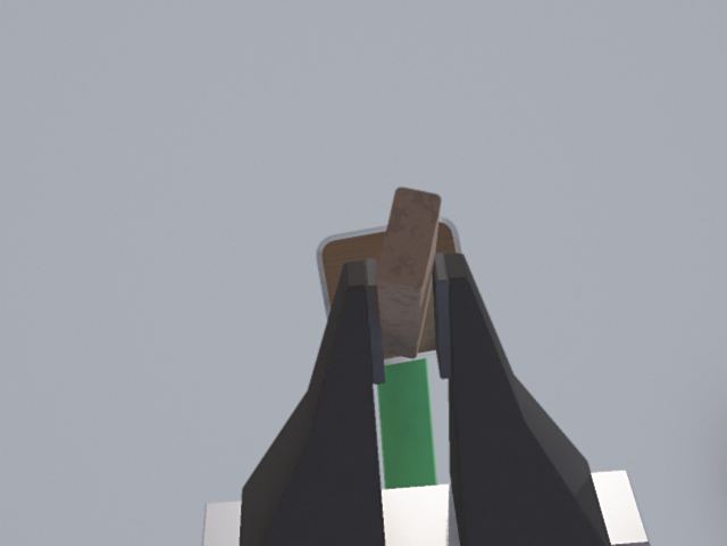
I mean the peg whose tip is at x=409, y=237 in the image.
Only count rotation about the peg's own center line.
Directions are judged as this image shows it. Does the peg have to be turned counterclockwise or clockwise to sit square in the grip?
counterclockwise

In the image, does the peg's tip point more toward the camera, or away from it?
toward

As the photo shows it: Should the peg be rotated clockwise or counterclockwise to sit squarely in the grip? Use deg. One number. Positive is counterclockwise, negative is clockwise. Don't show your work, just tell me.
16.9

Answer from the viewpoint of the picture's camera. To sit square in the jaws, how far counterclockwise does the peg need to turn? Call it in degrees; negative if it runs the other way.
16.9
